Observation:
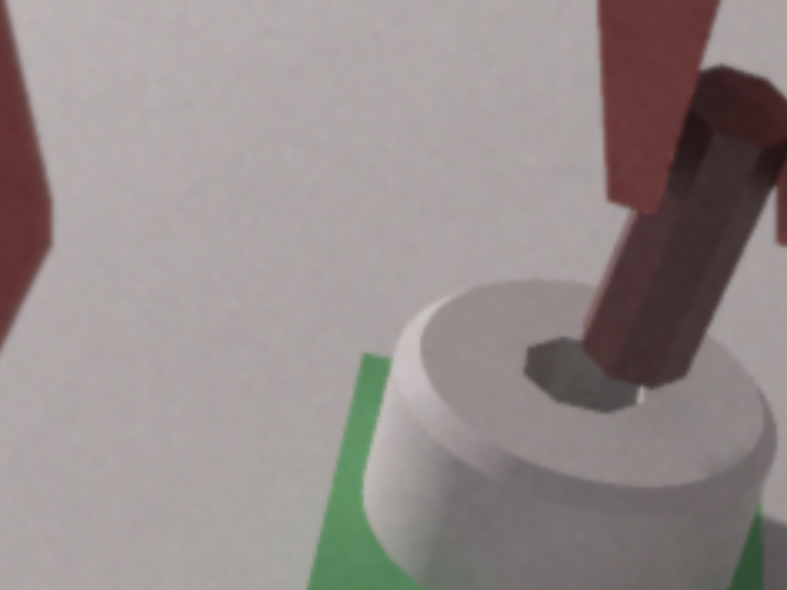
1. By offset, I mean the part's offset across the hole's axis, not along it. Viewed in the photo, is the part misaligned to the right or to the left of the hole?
Right
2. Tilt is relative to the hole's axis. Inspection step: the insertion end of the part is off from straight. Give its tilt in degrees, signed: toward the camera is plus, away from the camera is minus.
-9°
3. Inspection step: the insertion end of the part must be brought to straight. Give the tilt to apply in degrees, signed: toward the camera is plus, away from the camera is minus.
9°
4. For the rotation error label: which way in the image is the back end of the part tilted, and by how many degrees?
Right, 5°
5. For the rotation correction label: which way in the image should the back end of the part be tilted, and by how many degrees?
Left, 5°
